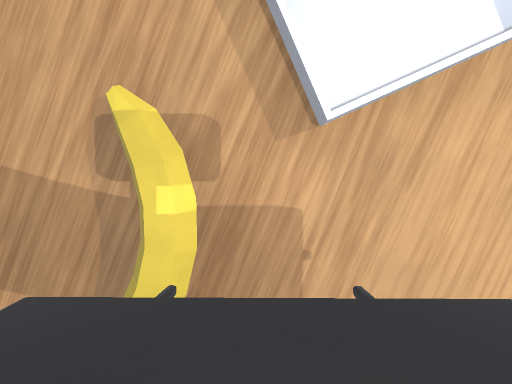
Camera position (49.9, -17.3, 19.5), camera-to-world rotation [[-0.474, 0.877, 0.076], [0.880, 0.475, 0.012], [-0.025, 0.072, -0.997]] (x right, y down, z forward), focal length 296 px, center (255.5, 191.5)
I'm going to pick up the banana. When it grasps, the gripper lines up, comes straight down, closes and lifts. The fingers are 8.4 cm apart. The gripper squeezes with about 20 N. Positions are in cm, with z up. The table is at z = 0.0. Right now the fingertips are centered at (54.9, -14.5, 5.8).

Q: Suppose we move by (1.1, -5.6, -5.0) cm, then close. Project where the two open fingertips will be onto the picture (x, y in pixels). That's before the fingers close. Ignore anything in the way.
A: (114, 233) and (243, 232)

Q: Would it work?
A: Yes.
